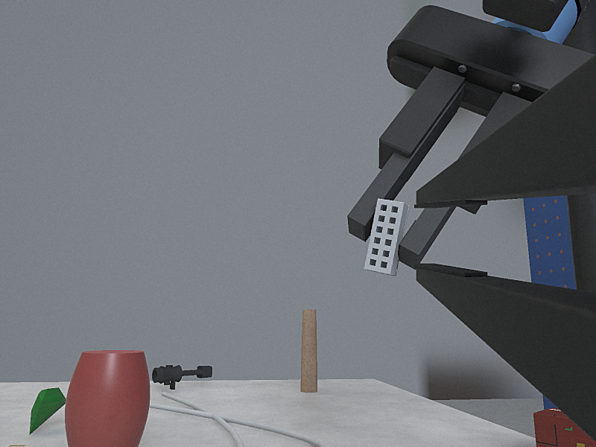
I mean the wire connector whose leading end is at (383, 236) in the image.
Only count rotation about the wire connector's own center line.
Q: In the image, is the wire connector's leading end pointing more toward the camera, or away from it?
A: Toward

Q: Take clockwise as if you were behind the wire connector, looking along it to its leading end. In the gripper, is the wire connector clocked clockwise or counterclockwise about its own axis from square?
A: Clockwise

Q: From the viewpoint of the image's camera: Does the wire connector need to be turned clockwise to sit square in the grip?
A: Yes

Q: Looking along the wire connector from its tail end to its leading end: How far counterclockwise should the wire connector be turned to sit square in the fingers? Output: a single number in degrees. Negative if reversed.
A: 18
